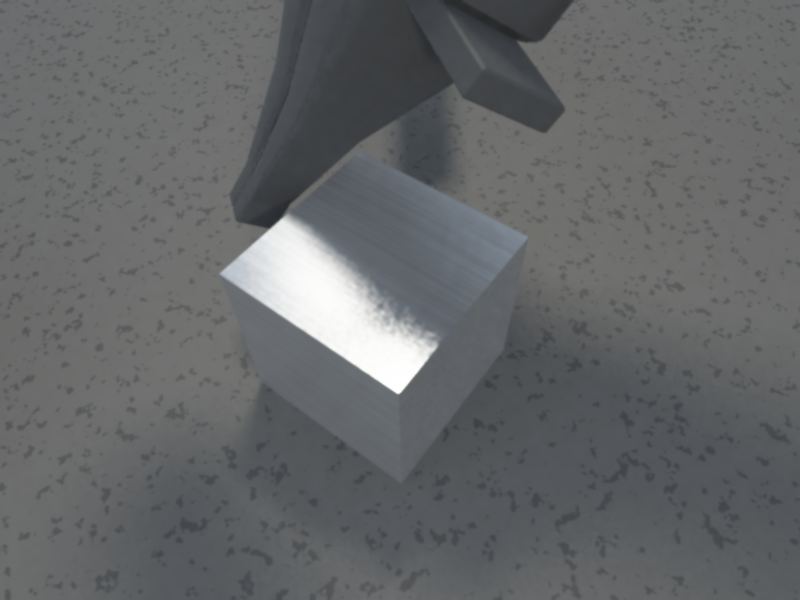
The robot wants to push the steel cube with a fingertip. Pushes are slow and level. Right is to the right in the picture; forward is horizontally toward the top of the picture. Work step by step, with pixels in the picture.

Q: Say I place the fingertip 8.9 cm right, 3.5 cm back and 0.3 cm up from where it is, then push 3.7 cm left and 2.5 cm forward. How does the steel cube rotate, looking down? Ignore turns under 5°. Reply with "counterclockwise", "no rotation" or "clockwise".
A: Center of mass: [380, 317]
Path: [586, 305] to [433, 231]
Looking along the push, its line passes 2.2 cm right of the center of mass.
Pushing on the right turns it counterclockwise.
Answer: counterclockwise
